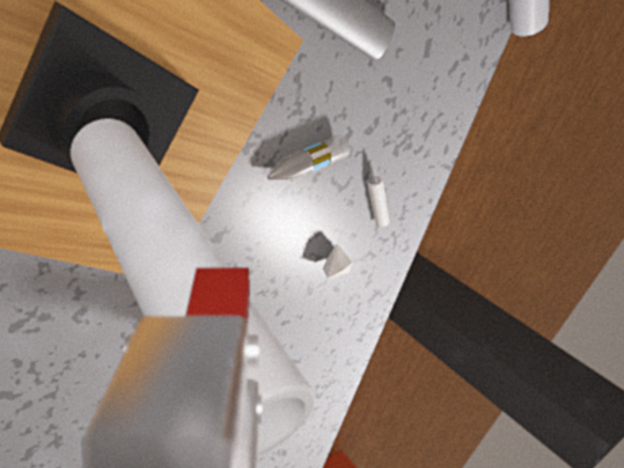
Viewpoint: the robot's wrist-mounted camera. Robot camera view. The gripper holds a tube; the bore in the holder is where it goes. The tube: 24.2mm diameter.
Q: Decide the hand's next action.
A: Tilt the tube's rear end 6 deg to the right and 4 deg toward the top of the picture, pivoting on its tip. Move the tube 5.9 mm to the right. Then guide it straight in.
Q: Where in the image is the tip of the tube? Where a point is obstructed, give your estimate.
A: (106,152)
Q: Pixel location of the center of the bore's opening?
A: (113,137)
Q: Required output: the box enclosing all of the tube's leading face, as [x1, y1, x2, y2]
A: [71, 119, 140, 182]
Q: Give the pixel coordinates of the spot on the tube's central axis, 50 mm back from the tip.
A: (154,235)
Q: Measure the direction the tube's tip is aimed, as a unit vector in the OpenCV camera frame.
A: [-0.46, -0.63, 0.63]
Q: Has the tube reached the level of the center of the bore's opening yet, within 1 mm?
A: No
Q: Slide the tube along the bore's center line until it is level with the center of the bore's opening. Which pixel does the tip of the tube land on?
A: (98,143)
